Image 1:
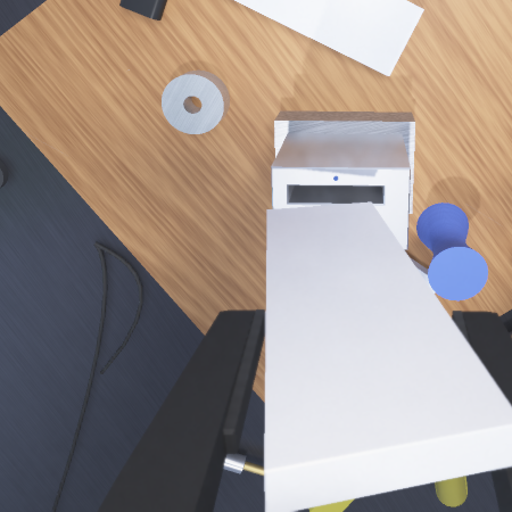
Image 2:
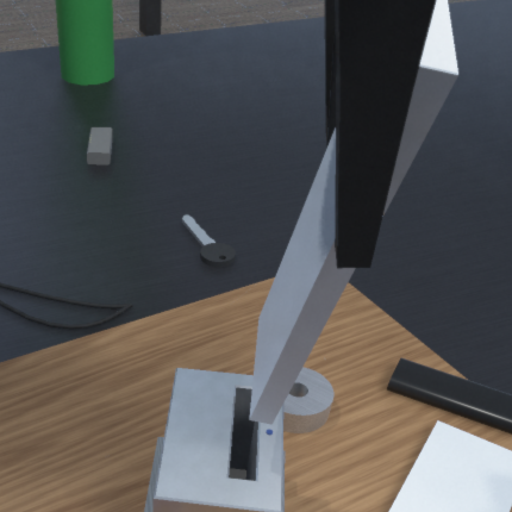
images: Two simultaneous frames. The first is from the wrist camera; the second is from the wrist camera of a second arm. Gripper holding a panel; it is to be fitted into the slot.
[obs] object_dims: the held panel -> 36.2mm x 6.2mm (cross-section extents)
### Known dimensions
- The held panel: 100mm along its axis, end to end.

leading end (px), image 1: (320, 214)
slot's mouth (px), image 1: (336, 195)
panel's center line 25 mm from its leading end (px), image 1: (329, 243)
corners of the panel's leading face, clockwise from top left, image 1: (266, 209), (371, 201), (371, 219), (267, 227)
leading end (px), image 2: (264, 369)
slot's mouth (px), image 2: (245, 429)
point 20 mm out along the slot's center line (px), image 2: (253, 380)
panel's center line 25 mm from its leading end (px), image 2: (291, 311)
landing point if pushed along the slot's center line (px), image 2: (256, 420)
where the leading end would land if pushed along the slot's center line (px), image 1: (325, 187)

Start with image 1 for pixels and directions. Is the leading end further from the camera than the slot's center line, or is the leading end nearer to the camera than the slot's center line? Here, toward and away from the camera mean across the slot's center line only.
nearer

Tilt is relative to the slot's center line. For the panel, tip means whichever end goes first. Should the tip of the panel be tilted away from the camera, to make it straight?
No

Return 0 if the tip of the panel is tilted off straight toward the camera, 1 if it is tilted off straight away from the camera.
1

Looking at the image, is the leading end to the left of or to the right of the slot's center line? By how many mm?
left, 4.6 mm

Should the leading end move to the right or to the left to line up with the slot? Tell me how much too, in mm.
right, 4.6 mm

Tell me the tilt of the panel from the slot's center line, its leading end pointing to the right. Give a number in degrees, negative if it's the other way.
-10

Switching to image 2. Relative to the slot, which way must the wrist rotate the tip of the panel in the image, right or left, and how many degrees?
Right, 9 degrees

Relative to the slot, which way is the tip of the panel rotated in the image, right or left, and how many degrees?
Left, 9 degrees

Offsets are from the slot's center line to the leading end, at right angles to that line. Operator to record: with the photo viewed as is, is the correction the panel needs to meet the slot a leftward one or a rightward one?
Leftward

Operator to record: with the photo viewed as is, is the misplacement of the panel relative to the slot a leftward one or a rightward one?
Rightward
